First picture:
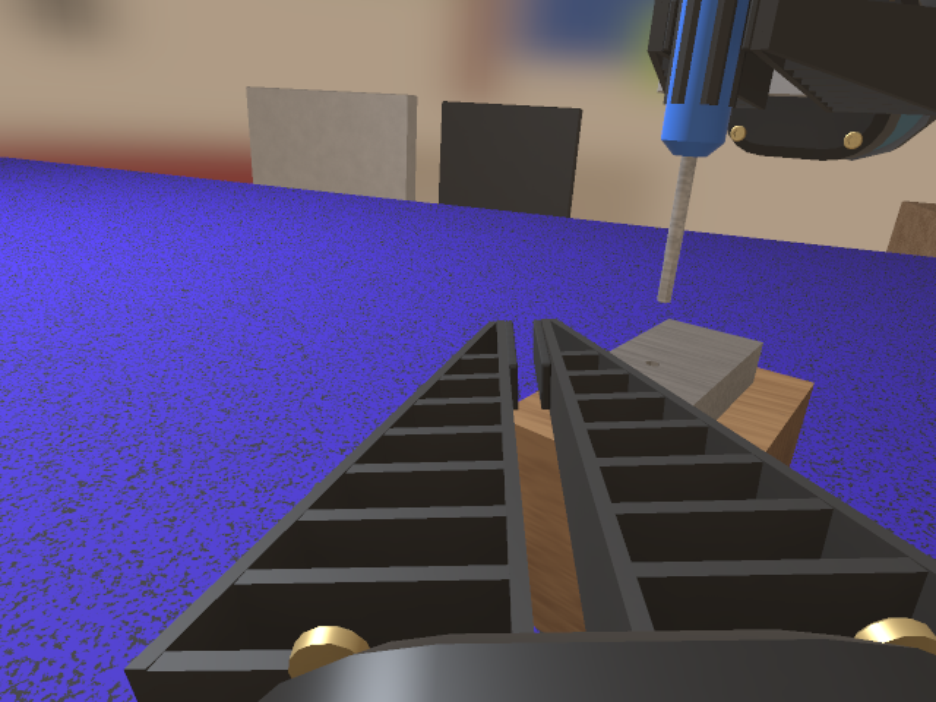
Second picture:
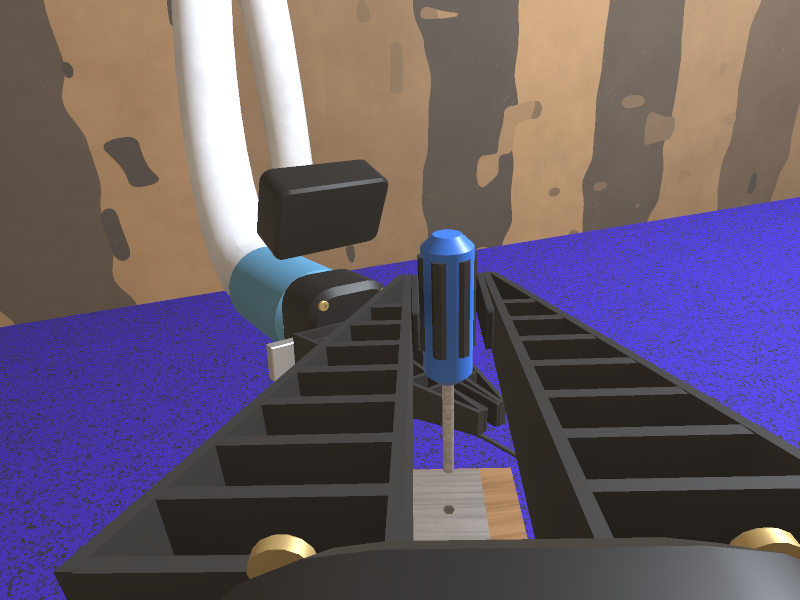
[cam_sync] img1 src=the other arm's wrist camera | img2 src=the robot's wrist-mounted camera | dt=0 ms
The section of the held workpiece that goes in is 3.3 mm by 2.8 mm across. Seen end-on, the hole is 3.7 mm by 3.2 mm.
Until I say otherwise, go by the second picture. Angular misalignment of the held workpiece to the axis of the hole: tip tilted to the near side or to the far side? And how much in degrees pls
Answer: 0°

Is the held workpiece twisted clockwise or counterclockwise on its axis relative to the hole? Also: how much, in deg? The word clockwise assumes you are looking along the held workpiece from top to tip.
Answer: Hard to tell from this view: somewhere between 22° clockwise and 6° counterclockwise. I'd look again from closer, or from another side.
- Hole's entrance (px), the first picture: (652, 363)
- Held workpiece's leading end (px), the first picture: (663, 301)
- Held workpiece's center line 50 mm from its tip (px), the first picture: (705, 65)
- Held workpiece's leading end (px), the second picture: (448, 470)
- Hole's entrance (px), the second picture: (448, 509)
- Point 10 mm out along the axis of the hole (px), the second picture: (448, 485)
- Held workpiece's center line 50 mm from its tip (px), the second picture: (447, 320)
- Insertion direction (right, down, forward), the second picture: [0.05, 0.91, 0.42]
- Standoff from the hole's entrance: 15.7 mm
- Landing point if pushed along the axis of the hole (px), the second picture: (449, 509)
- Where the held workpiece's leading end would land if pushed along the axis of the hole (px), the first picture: (652, 363)

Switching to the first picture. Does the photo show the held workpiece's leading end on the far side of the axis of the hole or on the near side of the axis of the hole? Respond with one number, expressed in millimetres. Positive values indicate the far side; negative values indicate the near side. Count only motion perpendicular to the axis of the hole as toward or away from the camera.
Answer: 0.0
